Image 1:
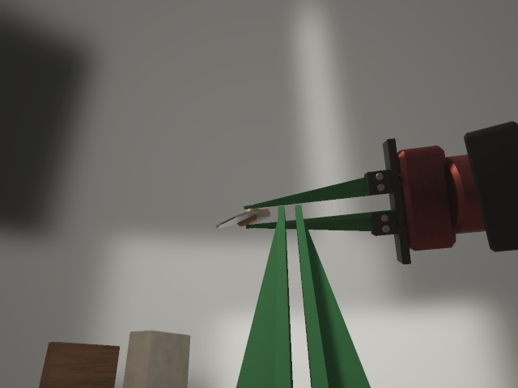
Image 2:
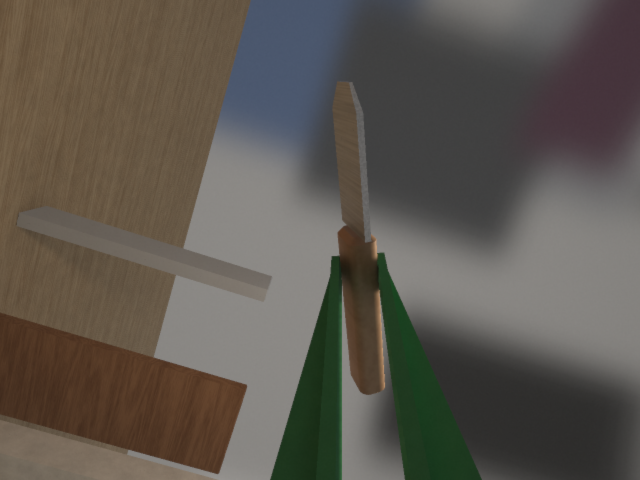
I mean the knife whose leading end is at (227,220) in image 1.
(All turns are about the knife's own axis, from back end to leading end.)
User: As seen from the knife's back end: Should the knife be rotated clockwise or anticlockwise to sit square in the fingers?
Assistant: Anticlockwise

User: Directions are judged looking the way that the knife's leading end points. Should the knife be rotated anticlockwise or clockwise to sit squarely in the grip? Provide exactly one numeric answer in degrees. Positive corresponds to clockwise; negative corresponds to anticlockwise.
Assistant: -19
